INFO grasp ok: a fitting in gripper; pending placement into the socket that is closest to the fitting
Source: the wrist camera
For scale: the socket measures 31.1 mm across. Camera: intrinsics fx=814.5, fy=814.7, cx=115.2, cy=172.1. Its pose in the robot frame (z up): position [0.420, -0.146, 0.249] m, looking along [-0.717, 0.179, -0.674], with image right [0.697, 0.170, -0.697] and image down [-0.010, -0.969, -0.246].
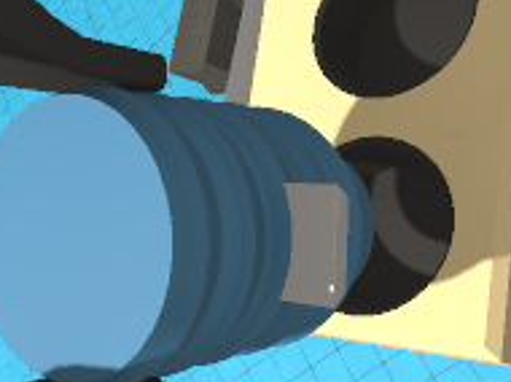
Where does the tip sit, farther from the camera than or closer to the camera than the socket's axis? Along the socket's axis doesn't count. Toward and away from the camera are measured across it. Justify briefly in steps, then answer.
Tip at (303, 223), socket at (363, 224)
Gap along the axis ≈ 12.0 mm
Pushed straight in, it lands at (339, 236)
Its miss has a component of 17.5 px farther from the camera
Scale that way ≈ 4.9 px/mm
Offset = 17.5 / 4.9 = 3.6 mm
So: farther

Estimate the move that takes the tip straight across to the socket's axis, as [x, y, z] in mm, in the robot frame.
[4.5, 2.5, 0.0]

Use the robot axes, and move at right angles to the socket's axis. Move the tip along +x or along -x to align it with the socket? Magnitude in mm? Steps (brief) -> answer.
Move down in the image ≈ -3.7 mm, along [-0.30, -0.96, 0.00]
Move farther from the camera ≈ -3.6 mm, along [-0.96, 0.30, 0.00]
x: -3.7 × -0.3 + -3.6 × -0.96 = 4.6 mm
So: +x, 4.6 mm

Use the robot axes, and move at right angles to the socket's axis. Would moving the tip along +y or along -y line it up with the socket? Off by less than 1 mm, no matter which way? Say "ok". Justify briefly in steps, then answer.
Move down in the image ≈ -3.7 mm, along [-0.30, -0.96, 0.00]
Move farther from the camera ≈ -3.6 mm, along [-0.96, 0.30, 0.00]
y: -3.7 × -0.96 + -3.6 × 0.3 = 2.5 mm
So: +y

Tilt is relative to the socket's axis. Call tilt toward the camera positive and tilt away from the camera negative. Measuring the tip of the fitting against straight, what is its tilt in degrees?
-7°

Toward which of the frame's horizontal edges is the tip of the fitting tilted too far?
Toward the top edge

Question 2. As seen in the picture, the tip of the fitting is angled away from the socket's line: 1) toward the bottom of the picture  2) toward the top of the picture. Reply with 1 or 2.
2

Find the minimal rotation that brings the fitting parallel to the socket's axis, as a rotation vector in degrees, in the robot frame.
[-13, -3, 0]
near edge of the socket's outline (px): (441, 254)
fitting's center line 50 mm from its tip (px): (106, 234)
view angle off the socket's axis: 30°
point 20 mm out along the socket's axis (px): (303, 199)
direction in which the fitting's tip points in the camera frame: [0.68, 0.01, 0.73]
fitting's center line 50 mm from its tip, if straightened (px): (100, 146)
